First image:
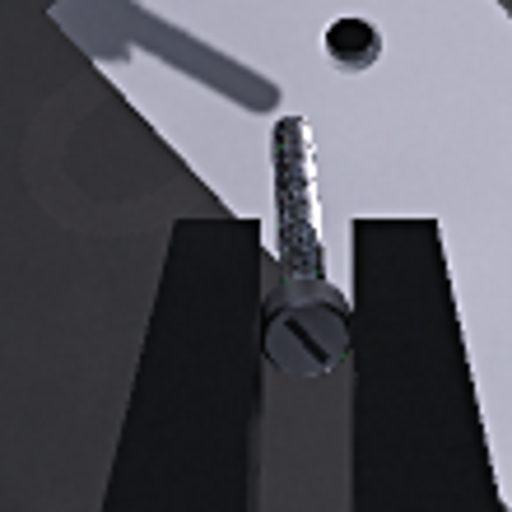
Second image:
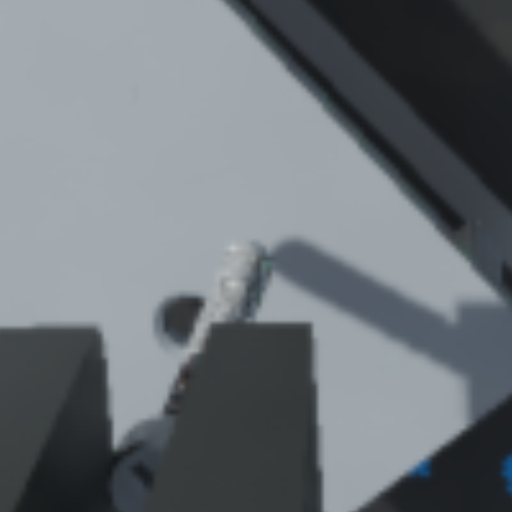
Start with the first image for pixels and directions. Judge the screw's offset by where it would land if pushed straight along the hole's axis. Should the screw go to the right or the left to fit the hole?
It should go to the right.
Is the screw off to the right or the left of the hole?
It's off to the left.
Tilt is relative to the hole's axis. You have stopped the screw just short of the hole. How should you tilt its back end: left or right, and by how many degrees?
Left, 3°
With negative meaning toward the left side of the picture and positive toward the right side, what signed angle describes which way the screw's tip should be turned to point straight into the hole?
+3°
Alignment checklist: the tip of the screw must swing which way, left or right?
right
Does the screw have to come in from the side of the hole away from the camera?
Yes
